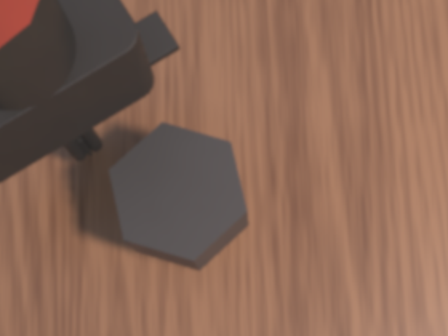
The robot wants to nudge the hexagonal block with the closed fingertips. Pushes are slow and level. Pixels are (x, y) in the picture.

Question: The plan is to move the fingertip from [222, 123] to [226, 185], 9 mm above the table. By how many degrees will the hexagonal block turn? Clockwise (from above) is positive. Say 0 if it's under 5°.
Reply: 28

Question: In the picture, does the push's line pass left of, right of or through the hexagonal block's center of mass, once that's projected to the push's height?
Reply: Right of it

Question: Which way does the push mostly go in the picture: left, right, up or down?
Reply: down
